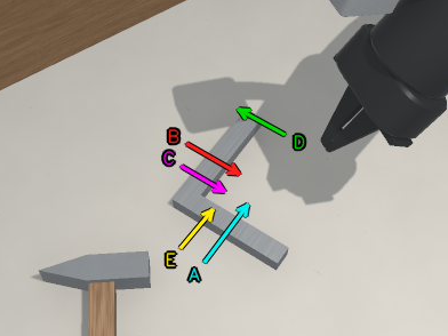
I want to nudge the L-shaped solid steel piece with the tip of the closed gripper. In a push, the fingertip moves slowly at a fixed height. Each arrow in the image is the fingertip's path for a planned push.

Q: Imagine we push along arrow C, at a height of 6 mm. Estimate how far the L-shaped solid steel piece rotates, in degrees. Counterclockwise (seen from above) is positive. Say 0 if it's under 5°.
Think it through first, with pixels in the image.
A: The push goes from [182, 166] to [223, 191].
In the image, it goes mostly right.
The center of mass is at [226, 190].
The push's line passes through the center of mass.
Pushing right, through the center of mass, slides it with almost no turn.
Answer: 0
